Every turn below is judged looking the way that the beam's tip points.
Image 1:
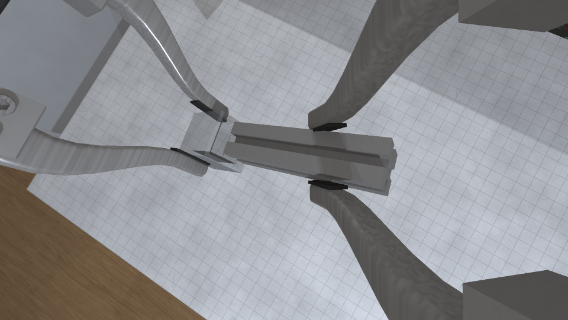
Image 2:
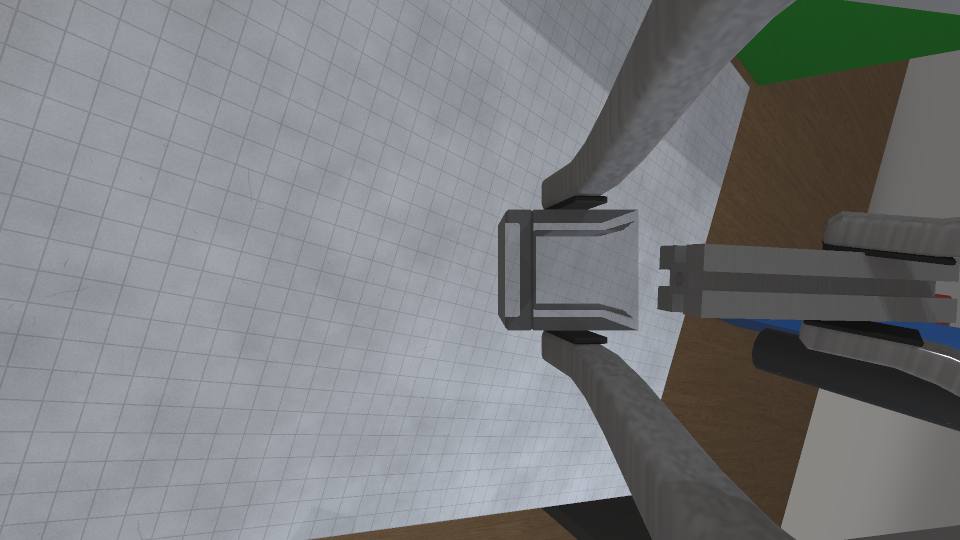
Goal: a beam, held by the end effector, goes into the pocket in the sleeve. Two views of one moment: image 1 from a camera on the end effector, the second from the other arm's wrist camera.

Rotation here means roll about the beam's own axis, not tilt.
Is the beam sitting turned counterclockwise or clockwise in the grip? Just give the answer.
clockwise

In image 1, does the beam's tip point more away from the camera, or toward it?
away

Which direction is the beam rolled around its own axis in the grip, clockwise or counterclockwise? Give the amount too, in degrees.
20.4° clockwise
